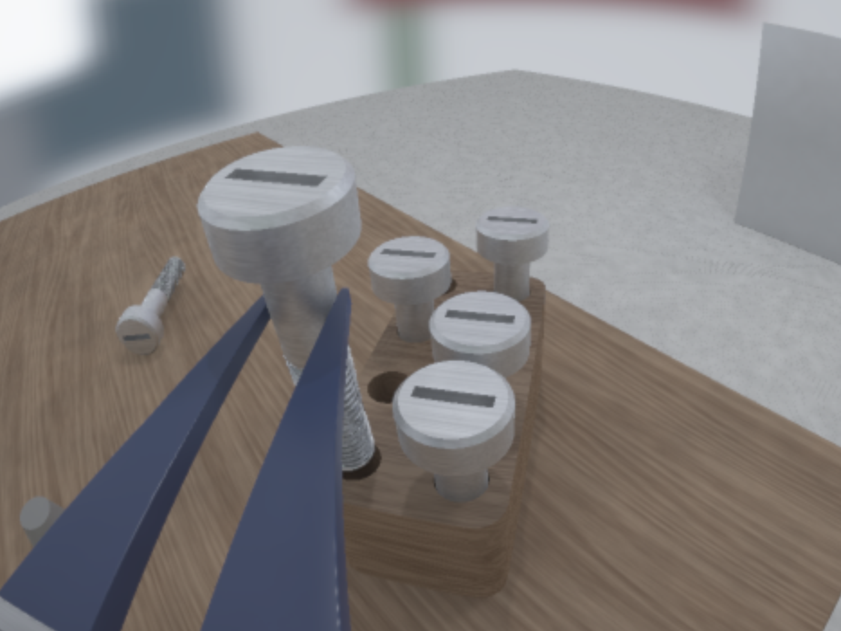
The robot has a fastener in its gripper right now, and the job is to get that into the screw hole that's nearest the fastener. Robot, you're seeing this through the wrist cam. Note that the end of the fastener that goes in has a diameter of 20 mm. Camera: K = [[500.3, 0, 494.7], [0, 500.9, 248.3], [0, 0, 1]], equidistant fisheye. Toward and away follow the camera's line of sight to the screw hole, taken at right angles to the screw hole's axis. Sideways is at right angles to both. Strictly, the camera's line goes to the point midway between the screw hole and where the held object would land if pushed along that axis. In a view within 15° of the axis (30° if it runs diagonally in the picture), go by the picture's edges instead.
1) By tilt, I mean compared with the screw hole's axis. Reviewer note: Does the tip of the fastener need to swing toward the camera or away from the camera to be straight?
The tip needs to swing 7° toward the camera.
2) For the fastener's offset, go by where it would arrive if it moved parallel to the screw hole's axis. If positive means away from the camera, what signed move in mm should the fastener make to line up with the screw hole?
+2.0 mm
